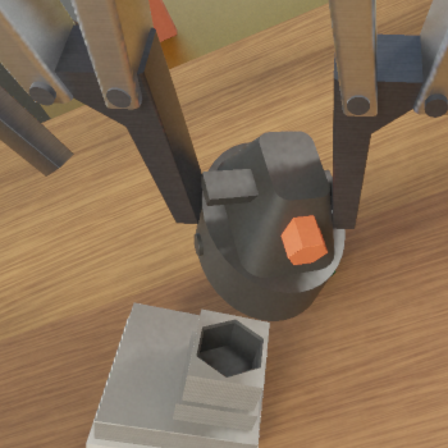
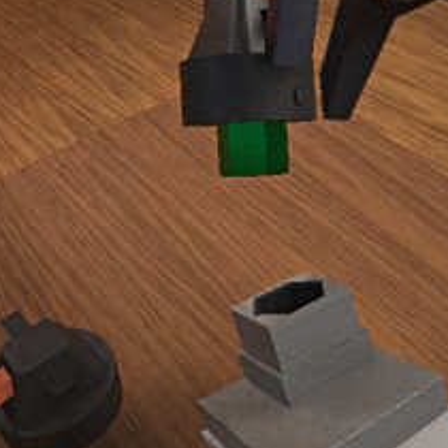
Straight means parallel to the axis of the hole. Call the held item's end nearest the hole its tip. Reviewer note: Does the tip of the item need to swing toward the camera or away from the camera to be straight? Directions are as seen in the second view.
The tip needs to swing 8° away from the camera.
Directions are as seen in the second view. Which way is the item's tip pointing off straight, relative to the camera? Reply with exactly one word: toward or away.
toward
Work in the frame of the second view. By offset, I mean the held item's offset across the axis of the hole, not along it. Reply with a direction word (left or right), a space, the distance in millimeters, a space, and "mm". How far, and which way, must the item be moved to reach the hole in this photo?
left 1.1 mm
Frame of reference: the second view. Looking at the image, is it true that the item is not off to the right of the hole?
No
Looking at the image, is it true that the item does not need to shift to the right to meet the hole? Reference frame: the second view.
Yes
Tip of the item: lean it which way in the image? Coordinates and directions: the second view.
Right
